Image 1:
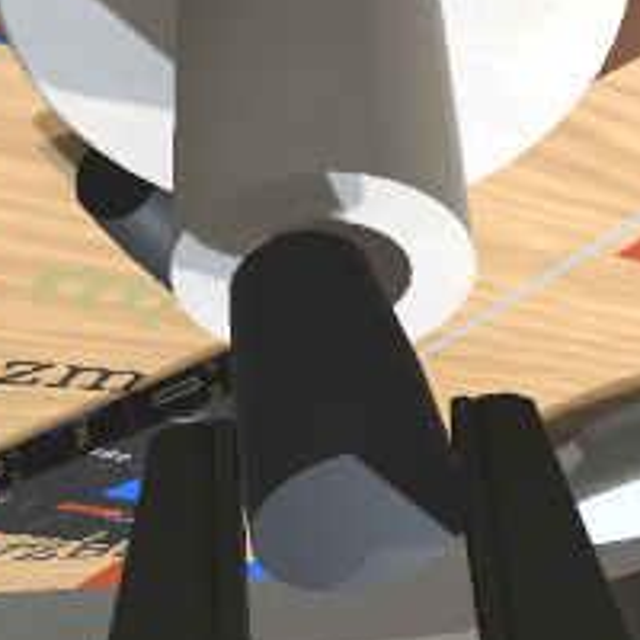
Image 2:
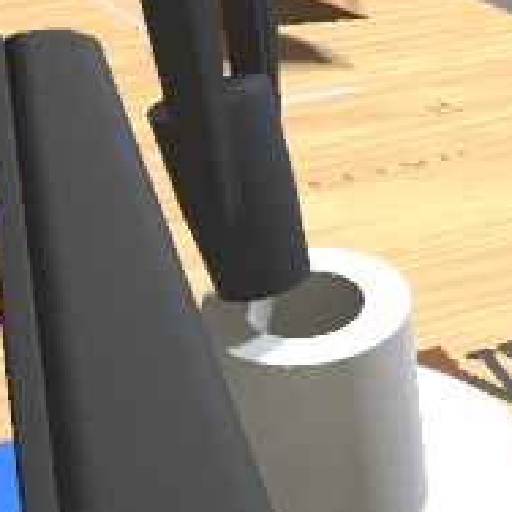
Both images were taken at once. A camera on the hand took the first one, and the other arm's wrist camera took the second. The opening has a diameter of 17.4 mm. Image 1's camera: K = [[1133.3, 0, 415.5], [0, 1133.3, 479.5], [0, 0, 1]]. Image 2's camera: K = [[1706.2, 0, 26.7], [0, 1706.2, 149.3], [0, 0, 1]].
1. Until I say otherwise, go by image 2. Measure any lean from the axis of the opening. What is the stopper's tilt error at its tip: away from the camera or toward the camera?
The tip is off by 12° toward the camera.

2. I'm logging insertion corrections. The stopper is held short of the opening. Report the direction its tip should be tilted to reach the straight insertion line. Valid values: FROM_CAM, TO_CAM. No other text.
FROM_CAM
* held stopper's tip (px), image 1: (302, 290)
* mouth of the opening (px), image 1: (325, 278)
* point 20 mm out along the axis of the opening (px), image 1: (335, 453)
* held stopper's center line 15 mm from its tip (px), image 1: (331, 404)
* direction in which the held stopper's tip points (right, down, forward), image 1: [-0.23, -0.75, 0.62]
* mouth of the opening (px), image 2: (303, 303)
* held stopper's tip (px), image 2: (264, 280)
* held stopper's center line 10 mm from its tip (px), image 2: (244, 217)
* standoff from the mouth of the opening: 4.9 mm
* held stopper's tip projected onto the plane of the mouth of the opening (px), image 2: (268, 309)
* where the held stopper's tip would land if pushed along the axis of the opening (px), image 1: (300, 248)
